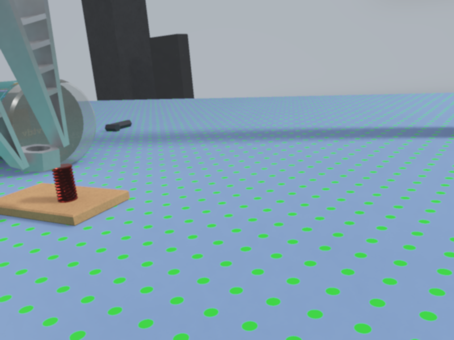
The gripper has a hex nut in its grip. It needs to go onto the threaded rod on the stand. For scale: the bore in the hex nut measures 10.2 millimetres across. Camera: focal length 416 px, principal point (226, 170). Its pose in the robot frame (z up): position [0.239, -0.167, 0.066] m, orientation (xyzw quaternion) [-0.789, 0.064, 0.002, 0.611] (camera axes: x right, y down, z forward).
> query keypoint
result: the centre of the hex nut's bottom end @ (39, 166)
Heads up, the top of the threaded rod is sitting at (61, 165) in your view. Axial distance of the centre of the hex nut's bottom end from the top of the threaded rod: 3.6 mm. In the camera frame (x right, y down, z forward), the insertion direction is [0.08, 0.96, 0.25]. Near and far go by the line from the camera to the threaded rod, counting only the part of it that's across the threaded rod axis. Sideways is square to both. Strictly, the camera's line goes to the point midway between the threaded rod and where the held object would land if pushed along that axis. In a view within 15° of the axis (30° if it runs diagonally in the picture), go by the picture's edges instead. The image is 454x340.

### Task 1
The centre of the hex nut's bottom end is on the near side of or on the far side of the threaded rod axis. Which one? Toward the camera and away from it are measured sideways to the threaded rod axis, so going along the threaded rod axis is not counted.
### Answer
Near side
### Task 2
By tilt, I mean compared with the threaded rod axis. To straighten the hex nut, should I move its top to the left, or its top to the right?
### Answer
Top to the left
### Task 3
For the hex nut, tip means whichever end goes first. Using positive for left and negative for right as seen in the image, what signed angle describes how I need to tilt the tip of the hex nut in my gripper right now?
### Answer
-5.7°
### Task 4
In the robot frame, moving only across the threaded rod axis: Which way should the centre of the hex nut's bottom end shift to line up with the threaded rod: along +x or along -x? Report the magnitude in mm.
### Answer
+x, 5.0 mm
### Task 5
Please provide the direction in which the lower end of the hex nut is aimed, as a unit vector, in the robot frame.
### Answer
[-0.12, 0.04, -0.99]
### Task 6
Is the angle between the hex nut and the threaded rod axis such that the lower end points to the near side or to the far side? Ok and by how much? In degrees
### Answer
Far side, 4.6°
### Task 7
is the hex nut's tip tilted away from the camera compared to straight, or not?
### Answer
yes
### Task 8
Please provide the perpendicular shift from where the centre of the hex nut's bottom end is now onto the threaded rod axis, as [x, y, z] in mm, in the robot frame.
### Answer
[5.0, 14.4, 0.0]
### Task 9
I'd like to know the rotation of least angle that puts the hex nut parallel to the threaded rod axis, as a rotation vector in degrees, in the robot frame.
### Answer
[-3, -7, 0]
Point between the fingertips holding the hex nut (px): (40, 155)
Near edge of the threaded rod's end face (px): (62, 167)
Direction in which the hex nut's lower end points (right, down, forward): [-0.04, 0.96, 0.28]
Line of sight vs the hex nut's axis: 74.4°
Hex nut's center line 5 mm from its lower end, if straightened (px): (37, 156)
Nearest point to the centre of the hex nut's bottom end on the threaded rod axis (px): (60, 158)
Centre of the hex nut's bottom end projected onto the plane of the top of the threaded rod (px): (41, 174)
